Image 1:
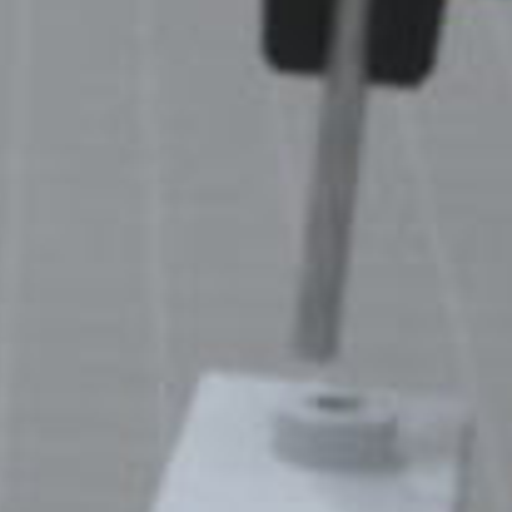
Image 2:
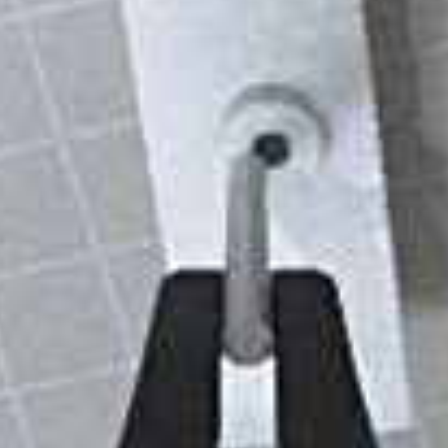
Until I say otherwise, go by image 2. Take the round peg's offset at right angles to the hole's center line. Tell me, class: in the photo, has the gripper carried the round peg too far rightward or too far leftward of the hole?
It has carried it too far leftward.
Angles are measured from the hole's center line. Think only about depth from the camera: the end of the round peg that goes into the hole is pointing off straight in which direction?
Away from the camera
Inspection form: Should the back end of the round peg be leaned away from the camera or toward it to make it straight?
The back end should be leaned 7° away from the camera.
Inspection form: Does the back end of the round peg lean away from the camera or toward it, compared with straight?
The back end leans 7° toward the camera.
